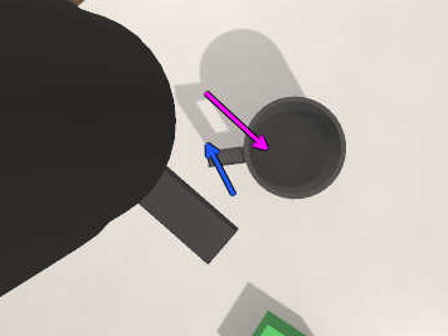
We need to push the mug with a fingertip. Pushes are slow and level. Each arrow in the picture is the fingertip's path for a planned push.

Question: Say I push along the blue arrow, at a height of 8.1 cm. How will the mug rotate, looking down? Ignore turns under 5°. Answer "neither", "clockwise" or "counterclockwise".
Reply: clockwise
